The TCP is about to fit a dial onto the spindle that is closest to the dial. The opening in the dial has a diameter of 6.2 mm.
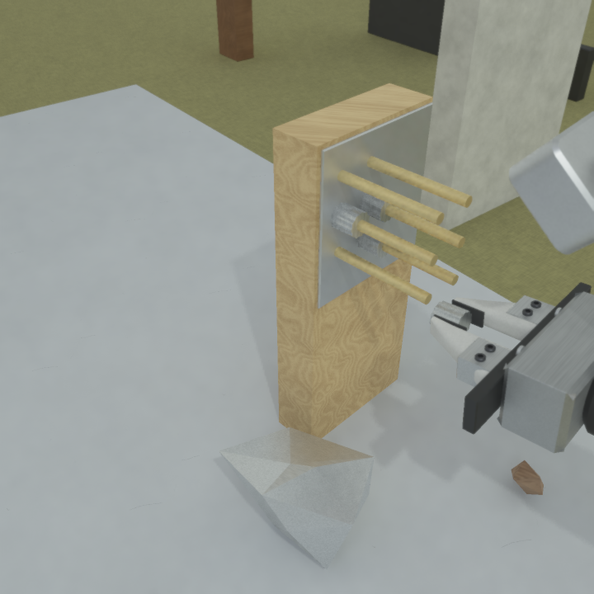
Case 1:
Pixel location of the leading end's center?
(438, 314)
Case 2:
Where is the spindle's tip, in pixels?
(428, 299)
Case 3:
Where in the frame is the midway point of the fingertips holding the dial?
(442, 314)
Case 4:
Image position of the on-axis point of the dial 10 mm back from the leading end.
(455, 322)
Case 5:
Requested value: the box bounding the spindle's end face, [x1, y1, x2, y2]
[424, 293, 432, 304]
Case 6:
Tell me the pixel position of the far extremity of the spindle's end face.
(430, 300)
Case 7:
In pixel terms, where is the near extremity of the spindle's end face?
(426, 298)
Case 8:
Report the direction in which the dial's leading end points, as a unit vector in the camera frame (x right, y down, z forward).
[-0.73, -0.34, 0.60]
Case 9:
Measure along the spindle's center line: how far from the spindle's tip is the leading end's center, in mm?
8 mm
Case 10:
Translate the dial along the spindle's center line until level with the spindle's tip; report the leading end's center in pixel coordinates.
(424, 307)
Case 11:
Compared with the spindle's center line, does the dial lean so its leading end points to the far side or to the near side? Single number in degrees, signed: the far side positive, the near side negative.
2
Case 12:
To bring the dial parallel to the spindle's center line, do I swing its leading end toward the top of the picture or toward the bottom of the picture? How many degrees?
5° up
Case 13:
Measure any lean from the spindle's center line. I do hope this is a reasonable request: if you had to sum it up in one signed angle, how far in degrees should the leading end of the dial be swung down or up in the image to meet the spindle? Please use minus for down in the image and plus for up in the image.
+5°
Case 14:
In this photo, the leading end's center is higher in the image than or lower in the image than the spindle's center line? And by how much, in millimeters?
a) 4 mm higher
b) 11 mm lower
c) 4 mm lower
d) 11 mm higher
c
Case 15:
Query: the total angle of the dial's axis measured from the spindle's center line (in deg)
5
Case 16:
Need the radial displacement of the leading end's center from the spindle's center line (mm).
4
